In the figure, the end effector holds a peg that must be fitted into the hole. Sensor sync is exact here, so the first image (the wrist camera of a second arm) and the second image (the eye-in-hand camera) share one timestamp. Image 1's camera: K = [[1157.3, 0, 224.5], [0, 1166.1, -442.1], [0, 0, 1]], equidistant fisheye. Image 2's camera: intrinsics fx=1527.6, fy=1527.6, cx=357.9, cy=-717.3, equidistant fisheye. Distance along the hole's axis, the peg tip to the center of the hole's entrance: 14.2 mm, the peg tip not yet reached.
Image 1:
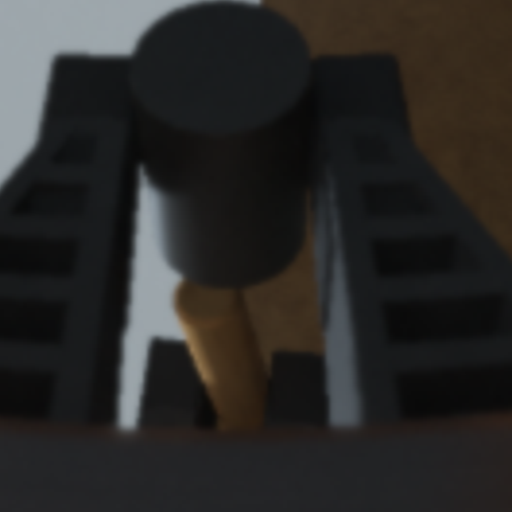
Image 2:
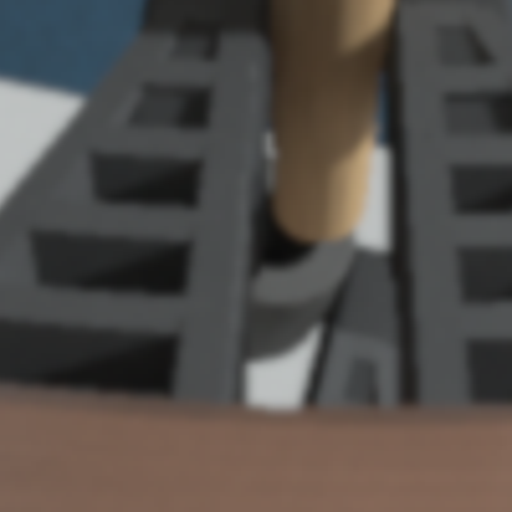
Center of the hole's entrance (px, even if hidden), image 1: (230, 227)
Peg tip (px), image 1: (206, 294)
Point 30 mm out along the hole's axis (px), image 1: (237, 342)
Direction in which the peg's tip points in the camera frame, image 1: [-0.14, -0.88, -0.45]
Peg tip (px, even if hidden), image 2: (319, 204)
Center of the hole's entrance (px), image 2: (273, 228)
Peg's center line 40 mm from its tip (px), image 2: (330, 10)
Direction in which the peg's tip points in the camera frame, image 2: [-0.04, 0.83, 0.56]
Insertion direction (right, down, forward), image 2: [-0.13, 0.79, 0.60]
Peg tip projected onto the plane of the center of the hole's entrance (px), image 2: (303, 244)
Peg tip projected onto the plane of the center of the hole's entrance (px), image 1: (200, 235)
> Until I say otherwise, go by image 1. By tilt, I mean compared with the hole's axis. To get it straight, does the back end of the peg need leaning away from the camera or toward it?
Toward the camera
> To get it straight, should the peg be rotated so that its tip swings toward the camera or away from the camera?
Away from the camera
